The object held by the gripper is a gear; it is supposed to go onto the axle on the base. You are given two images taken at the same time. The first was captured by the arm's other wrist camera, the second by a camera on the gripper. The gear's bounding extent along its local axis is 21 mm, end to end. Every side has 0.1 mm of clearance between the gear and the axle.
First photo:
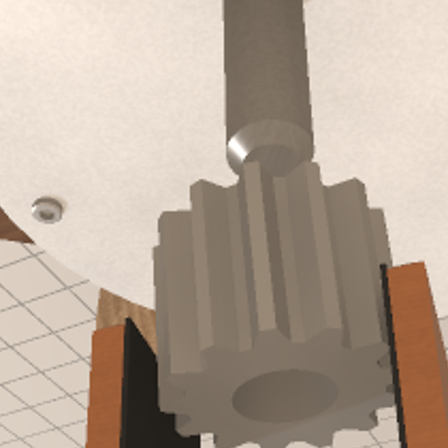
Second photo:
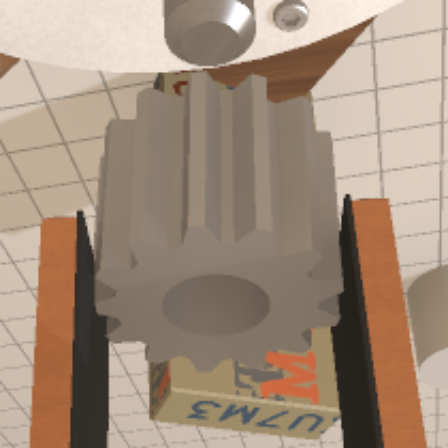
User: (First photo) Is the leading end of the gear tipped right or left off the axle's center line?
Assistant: Left
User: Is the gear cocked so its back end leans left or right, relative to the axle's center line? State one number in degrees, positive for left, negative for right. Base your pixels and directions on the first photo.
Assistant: -3
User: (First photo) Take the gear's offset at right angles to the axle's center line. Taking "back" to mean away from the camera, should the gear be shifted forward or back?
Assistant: back
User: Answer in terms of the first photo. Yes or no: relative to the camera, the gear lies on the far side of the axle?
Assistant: No
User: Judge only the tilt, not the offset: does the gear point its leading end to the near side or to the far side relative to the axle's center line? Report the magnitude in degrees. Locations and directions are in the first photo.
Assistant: Near side, 2°
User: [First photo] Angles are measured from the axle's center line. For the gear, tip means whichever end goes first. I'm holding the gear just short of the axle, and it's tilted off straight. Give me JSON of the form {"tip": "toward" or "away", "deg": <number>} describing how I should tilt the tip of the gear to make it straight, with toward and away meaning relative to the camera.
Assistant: {"tip": "away", "deg": 2}
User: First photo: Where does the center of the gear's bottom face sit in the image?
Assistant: (268, 241)
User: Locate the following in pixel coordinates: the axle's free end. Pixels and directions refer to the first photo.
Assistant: (270, 165)
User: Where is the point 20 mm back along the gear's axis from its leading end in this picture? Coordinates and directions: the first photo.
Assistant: (284, 390)
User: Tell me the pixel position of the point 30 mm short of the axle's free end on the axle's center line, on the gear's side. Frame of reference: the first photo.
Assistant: (280, 364)
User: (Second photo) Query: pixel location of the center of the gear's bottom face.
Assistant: (215, 159)
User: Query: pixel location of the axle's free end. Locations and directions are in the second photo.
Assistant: (210, 44)
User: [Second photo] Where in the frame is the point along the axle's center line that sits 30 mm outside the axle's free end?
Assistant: (221, 248)
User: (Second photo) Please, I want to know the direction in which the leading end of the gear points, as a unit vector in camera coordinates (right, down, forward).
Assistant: [0.03, -0.85, 0.52]
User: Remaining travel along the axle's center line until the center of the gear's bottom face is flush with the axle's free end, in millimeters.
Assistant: 15.0 mm
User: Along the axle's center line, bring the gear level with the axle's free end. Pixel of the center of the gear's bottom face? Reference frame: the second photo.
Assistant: (210, 64)
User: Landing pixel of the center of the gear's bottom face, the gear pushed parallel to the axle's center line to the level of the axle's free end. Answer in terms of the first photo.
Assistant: (264, 146)
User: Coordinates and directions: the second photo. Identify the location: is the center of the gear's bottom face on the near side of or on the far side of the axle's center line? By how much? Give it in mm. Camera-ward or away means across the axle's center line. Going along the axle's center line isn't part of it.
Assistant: Far side, 3.3 mm
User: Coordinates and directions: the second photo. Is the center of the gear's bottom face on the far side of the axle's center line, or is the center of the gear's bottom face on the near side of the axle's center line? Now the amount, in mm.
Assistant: Far side, 3.3 mm
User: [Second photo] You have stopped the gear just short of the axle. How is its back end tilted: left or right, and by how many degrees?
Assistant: Left, 2°
